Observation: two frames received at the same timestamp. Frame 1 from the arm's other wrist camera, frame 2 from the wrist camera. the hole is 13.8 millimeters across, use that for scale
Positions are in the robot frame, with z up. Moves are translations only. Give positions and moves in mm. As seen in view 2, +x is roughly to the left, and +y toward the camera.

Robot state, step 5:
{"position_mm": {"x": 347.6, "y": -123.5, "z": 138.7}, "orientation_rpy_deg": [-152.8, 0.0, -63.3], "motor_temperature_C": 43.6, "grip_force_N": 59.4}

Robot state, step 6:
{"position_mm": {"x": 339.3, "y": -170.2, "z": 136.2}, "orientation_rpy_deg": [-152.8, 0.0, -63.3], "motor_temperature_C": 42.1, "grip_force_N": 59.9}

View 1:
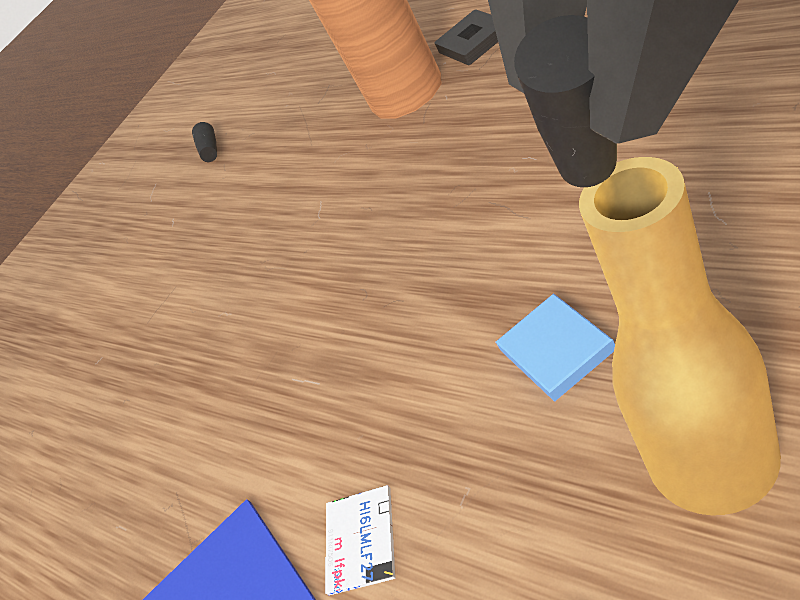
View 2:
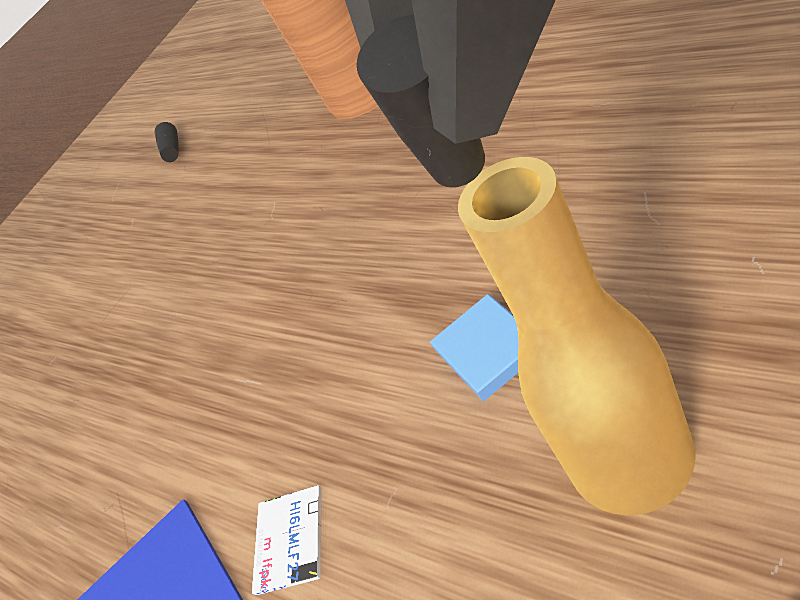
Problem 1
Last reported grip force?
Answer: 59.9 N
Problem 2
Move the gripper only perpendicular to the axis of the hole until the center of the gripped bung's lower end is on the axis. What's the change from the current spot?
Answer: {"x": -5.5, "y": -0.2, "z": 0.0}
